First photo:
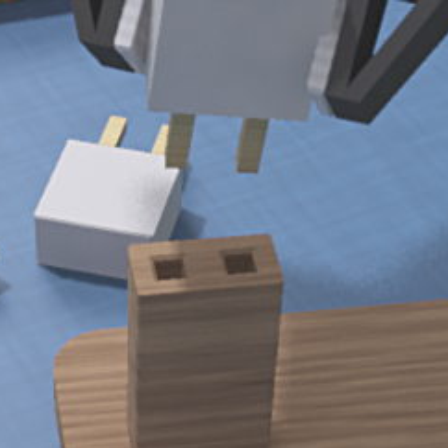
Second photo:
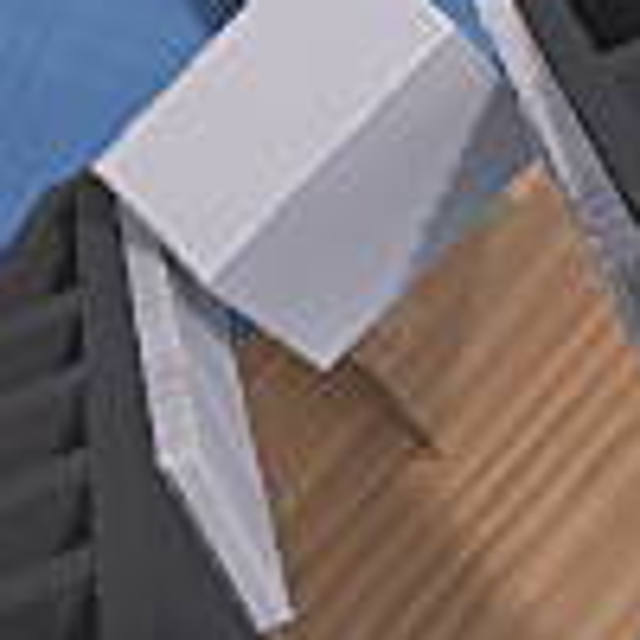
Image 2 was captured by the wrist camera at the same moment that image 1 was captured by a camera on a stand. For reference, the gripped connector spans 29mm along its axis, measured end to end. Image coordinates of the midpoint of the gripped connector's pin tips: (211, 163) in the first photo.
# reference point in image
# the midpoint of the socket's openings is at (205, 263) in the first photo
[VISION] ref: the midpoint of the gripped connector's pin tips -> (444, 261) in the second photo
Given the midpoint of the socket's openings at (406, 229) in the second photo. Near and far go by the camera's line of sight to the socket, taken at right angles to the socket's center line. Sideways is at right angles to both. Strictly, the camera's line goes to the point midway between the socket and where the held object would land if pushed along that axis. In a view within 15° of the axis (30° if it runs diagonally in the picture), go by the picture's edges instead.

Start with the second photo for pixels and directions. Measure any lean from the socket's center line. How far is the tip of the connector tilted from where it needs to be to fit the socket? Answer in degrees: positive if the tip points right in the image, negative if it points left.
+7°
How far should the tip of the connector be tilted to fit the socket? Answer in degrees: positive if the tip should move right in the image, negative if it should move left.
-7°
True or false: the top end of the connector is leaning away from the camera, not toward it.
True
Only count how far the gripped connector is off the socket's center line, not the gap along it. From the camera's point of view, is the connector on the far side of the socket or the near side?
The near side
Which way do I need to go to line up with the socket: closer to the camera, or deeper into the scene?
Deeper into the scene.
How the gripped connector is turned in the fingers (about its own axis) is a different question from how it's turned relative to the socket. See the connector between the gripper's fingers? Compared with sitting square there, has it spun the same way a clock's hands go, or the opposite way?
It has spun the opposite way to a clock's hands, by 21°.
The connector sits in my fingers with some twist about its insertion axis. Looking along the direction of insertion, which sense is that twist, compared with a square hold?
Counterclockwise
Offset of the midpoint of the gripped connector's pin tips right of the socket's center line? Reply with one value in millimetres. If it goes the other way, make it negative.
+1
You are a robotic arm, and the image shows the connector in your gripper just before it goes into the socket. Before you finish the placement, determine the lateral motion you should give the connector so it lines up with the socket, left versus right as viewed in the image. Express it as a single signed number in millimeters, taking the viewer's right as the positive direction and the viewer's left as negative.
-1 mm
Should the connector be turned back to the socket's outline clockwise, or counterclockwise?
counterclockwise
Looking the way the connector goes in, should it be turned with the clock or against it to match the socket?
Against it
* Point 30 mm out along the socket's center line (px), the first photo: (216, 39)
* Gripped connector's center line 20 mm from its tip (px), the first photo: (237, 24)
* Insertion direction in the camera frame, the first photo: [-0.03, 0.68, 0.74]
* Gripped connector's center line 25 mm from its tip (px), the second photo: (294, 123)
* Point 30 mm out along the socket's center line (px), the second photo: (311, 70)
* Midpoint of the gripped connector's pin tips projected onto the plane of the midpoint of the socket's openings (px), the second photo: (467, 301)
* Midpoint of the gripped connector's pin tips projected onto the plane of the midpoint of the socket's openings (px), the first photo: (207, 229)
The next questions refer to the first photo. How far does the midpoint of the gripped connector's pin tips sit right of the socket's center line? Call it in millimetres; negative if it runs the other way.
0
